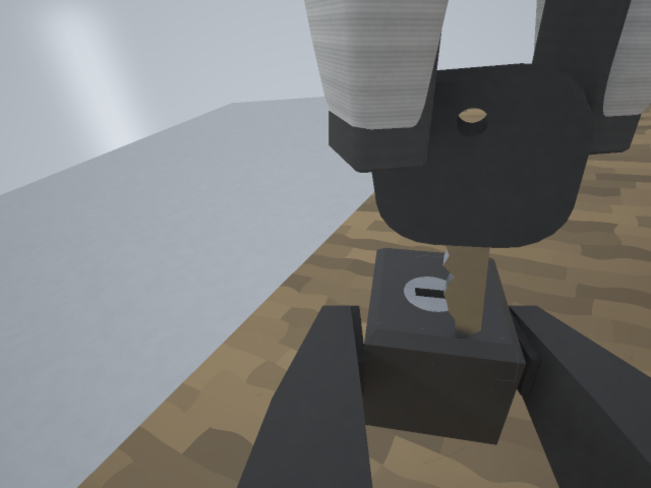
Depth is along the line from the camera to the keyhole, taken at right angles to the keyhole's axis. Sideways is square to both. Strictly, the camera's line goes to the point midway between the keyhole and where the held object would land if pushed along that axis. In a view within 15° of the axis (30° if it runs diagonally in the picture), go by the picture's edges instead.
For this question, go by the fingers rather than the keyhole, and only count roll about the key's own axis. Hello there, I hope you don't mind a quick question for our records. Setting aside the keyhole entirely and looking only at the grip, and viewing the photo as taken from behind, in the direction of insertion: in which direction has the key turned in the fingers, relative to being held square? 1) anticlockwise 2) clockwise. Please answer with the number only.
2
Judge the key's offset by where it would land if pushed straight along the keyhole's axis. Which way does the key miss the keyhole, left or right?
right
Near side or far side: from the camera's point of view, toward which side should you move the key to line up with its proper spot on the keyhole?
Far side
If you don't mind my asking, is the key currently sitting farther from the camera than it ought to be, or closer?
closer
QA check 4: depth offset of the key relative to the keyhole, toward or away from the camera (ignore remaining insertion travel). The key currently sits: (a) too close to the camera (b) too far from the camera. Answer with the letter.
a
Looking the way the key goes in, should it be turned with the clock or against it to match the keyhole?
Against it
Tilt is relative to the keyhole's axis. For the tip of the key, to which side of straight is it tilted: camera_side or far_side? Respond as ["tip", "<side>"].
["tip", "far_side"]
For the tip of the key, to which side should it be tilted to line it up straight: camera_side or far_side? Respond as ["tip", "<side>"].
["tip", "camera_side"]
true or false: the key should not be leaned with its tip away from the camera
true
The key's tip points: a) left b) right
b
